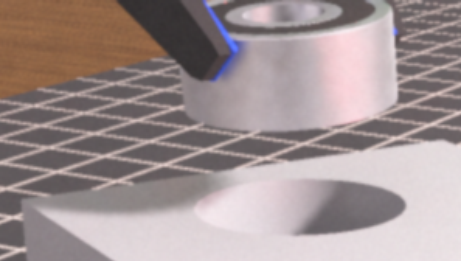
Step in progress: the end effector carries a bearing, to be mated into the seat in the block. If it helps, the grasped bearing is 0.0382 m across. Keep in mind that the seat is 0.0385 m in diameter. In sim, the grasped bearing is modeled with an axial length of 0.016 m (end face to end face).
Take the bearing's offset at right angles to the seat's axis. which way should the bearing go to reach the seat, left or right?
right
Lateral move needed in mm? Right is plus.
1 mm
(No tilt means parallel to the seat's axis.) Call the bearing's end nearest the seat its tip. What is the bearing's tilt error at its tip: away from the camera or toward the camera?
The tip is off by 3° away from the camera.
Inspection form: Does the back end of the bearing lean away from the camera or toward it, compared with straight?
The back end leans 3° toward the camera.
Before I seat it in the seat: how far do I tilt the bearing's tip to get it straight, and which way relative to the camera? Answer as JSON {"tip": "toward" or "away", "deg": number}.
{"tip": "toward", "deg": 3}
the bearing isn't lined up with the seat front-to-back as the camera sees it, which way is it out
back, away from the camera
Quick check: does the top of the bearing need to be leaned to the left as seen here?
No.
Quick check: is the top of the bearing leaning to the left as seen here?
Yes.
